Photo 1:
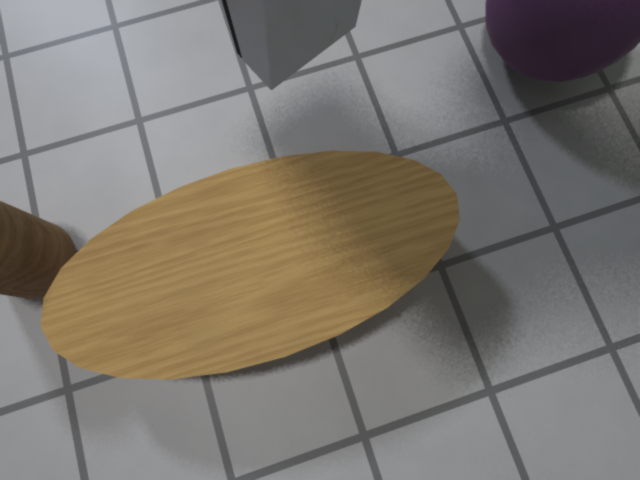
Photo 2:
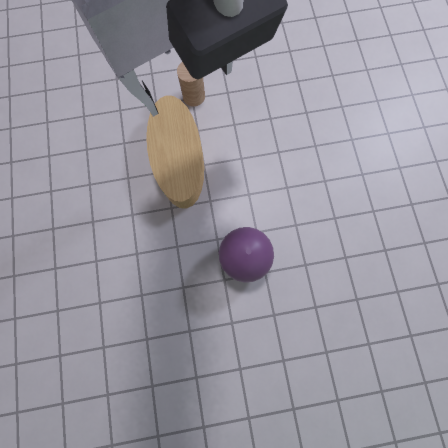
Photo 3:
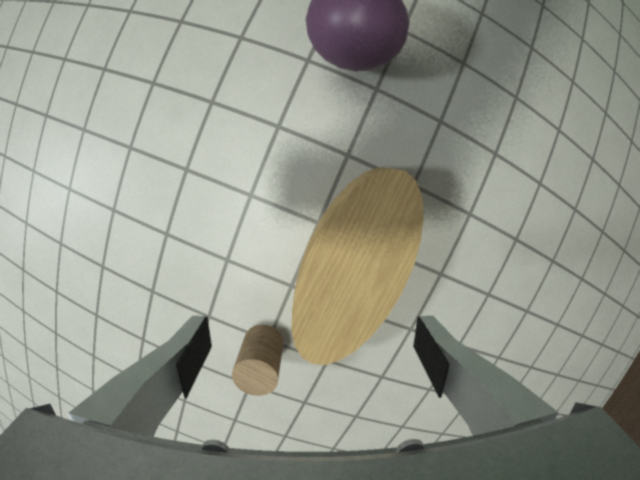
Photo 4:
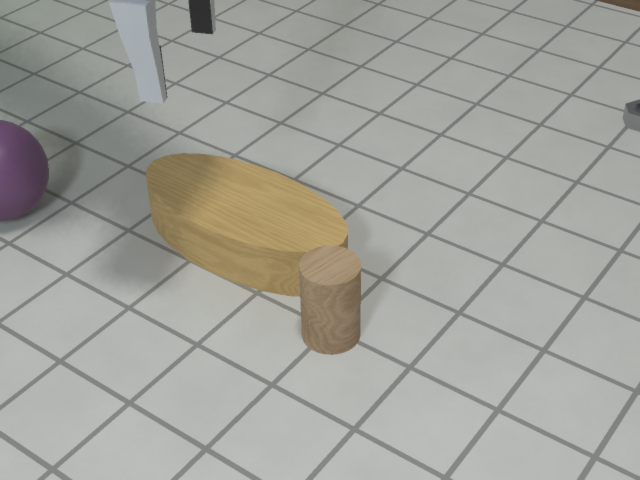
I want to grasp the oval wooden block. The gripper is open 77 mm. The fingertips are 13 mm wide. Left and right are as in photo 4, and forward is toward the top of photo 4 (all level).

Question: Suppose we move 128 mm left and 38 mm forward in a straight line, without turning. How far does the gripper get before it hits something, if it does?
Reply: All the way
